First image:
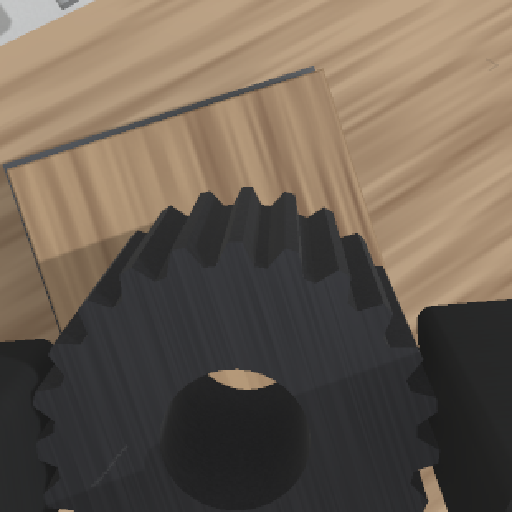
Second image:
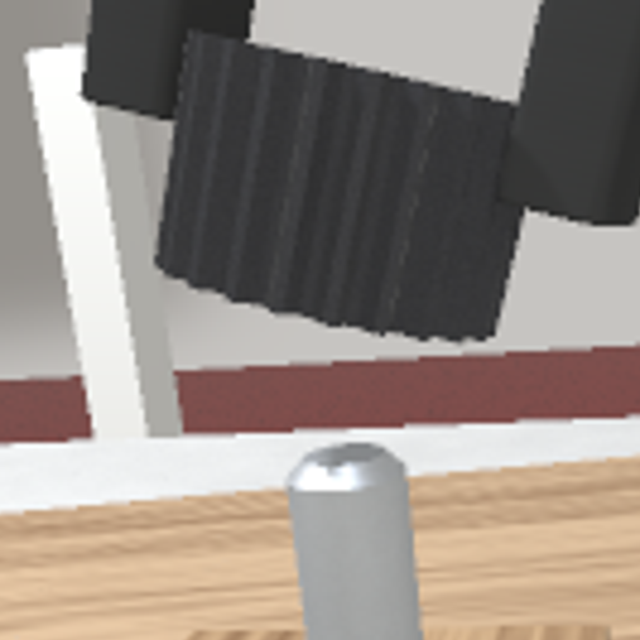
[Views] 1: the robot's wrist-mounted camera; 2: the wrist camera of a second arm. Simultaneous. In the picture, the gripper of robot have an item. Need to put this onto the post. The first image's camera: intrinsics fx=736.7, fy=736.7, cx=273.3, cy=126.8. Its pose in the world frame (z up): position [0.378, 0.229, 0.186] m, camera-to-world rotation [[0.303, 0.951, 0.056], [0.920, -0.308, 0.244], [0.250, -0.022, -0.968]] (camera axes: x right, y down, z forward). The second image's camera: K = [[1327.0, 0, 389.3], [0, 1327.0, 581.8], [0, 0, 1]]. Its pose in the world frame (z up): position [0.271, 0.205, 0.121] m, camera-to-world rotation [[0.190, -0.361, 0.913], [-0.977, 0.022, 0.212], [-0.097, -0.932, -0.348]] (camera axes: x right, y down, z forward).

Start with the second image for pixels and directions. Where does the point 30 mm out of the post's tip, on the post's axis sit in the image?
(310, 156)
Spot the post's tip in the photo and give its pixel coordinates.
(344, 454)
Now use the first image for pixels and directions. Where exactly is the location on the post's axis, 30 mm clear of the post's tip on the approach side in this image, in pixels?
(263, 348)
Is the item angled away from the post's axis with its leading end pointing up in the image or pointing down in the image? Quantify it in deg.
up, 9°
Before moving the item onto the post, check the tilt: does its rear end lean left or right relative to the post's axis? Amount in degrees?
left, 15°
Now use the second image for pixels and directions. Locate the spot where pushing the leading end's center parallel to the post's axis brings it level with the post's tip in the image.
(344, 447)
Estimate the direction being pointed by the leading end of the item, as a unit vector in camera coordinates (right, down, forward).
[-0.21, 0.92, 0.33]
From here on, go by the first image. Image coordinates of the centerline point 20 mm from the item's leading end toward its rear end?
(236, 428)
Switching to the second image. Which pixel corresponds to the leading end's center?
(327, 296)
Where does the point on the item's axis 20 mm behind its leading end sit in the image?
(366, 94)
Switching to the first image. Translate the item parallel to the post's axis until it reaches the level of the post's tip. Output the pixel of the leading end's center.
(222, 306)
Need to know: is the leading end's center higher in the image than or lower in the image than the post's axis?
lower
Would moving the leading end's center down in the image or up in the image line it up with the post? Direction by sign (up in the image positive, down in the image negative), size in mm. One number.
2.4
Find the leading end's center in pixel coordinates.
(247, 336)
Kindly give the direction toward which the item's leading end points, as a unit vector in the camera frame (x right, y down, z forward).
[0.01, -0.13, 0.99]
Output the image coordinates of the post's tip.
(211, 289)
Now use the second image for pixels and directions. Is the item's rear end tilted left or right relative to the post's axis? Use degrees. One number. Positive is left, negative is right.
-18
